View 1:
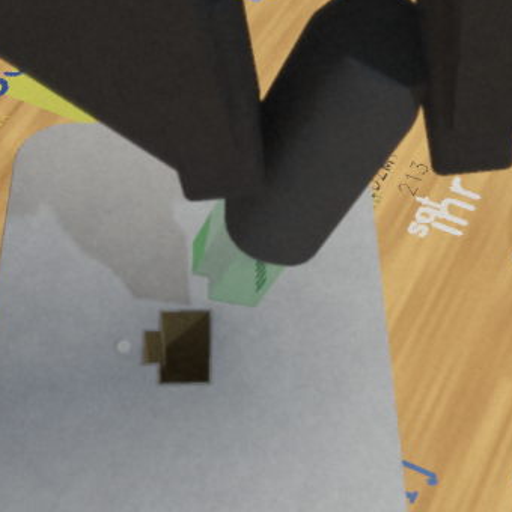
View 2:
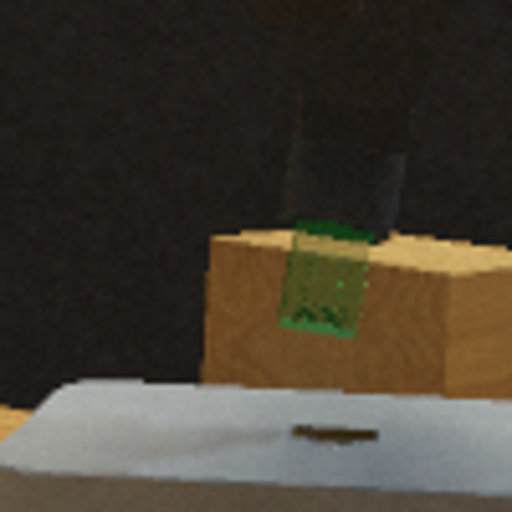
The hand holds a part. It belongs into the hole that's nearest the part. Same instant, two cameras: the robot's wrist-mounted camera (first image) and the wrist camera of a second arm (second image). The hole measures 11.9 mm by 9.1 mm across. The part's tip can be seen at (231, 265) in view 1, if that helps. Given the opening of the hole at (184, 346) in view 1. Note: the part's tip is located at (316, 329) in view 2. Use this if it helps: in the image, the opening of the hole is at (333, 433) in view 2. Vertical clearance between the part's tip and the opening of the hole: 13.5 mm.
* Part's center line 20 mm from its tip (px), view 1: (285, 184)
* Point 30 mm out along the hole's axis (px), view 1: (173, 206)
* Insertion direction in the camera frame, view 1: [-0.02, 0.66, 0.75]
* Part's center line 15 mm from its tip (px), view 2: (335, 230)
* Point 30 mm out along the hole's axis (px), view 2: (345, 223)
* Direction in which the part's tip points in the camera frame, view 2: [-0.16, 0.91, -0.38]
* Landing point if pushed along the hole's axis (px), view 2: (311, 421)
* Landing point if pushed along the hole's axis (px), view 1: (233, 324)
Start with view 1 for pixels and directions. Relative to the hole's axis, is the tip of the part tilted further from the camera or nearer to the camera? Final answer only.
Further
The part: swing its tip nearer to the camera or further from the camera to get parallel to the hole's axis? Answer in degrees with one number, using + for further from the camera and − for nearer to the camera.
-8
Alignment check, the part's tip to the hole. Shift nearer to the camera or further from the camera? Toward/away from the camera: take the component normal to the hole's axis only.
Nearer
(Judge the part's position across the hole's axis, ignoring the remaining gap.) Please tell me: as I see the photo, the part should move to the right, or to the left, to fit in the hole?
To the left
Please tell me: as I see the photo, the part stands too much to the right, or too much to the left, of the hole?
Too much to the right
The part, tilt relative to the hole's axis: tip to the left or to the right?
Left
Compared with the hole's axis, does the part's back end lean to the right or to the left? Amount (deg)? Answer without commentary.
19 degrees right
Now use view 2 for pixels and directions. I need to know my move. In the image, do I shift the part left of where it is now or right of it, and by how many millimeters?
Right of it, 3.3 mm
